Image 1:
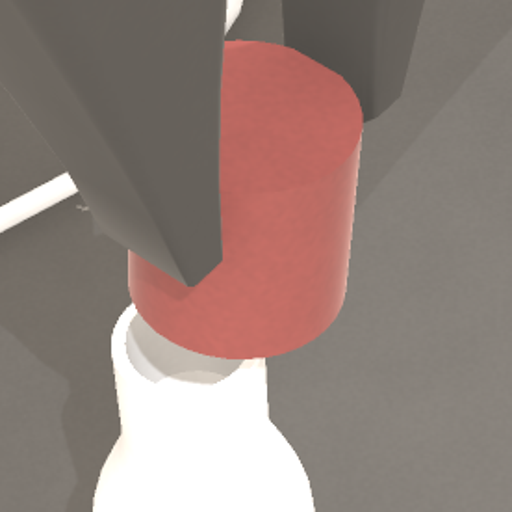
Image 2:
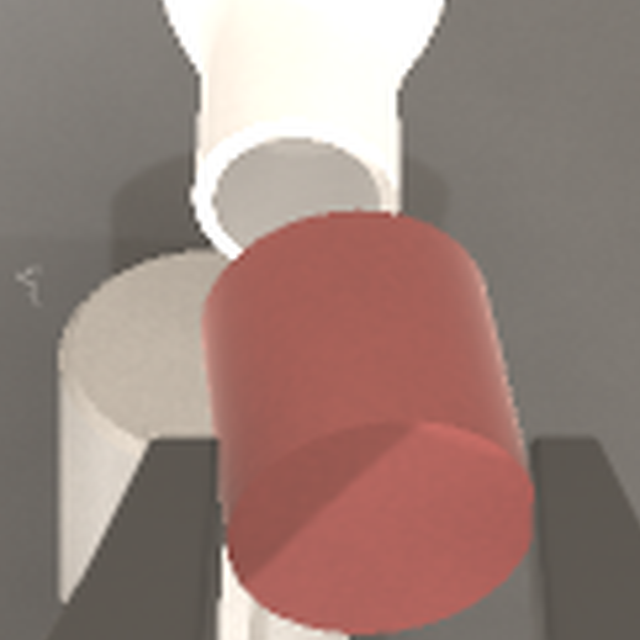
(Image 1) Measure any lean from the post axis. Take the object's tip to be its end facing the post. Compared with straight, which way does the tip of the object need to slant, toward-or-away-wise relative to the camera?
Away from the camera
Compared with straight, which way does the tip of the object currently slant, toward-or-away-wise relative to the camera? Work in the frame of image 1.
Toward the camera
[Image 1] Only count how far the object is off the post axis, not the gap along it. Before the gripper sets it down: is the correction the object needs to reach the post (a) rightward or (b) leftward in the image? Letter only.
b
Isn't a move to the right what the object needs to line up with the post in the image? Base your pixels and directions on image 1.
No
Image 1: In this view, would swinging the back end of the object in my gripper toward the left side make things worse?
No
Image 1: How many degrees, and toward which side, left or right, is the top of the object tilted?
5 degrees, right
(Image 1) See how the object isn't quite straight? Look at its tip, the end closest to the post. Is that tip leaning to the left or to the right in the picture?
Left
